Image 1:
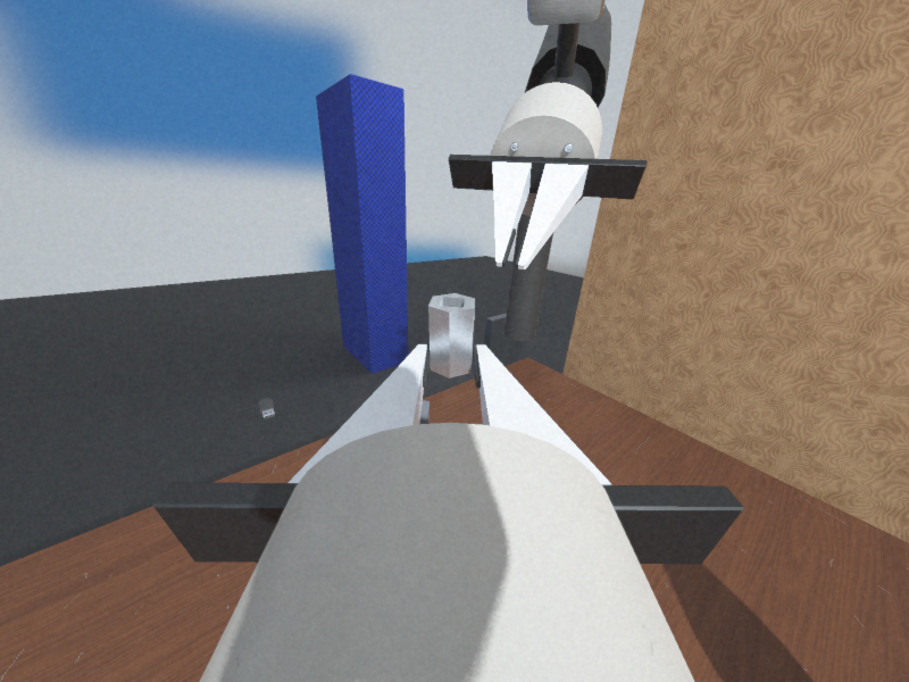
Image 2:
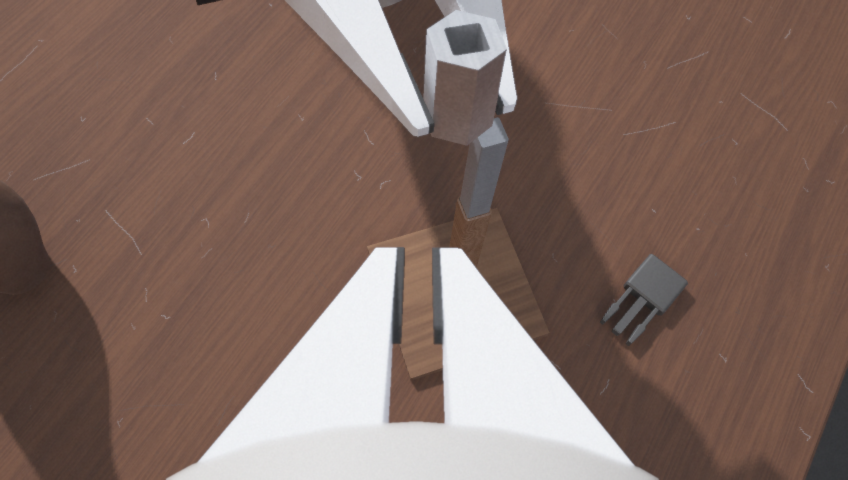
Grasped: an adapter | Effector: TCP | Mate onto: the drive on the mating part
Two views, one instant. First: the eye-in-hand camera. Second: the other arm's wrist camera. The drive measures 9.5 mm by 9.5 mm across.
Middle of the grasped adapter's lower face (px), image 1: (451,365)
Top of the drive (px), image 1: (419,406)
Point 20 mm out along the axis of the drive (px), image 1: (419,370)
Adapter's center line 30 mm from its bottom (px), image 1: (452,305)
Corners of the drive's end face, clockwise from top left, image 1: (410,400), (429,401), (428,413), (407,412)
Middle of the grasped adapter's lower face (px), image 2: (457,117)
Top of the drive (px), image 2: (490,132)
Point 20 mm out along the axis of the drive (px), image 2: (498,96)
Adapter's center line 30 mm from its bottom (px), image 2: (466,43)
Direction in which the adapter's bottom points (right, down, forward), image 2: [-0.03, 0.48, 0.87]
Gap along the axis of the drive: 21.1 mm
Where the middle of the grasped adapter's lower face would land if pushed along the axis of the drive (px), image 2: (452,154)
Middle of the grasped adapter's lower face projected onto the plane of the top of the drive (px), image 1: (450,402)

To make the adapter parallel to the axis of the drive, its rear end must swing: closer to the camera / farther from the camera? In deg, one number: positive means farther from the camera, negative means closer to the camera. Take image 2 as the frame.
-5

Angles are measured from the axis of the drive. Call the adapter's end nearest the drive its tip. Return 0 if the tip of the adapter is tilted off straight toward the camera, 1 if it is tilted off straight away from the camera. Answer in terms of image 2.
0

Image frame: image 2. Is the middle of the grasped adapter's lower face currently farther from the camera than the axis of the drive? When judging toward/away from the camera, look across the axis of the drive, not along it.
No

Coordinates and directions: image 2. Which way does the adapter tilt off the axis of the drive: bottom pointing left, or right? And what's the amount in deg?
Right, 1 degree

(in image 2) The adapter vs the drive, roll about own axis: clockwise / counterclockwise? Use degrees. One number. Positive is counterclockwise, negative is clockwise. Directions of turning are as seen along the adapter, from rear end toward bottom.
-5

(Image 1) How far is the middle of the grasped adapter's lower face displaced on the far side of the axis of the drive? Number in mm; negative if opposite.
3.2

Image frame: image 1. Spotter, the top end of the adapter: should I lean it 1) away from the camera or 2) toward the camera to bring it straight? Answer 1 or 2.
1

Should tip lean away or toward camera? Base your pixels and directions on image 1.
toward
